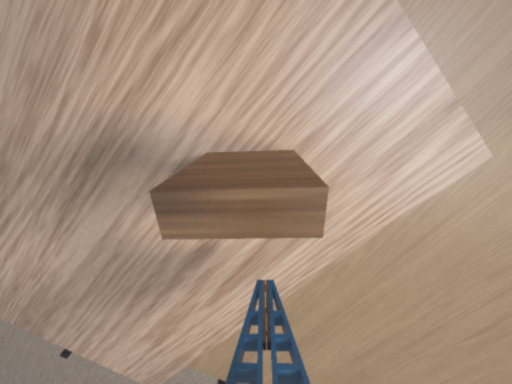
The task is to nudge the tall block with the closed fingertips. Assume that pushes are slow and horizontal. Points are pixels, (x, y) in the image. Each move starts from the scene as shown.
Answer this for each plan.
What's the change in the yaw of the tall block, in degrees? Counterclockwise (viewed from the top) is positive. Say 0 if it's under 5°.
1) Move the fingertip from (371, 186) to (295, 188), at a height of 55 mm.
0
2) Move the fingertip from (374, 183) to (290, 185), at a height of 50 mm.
0
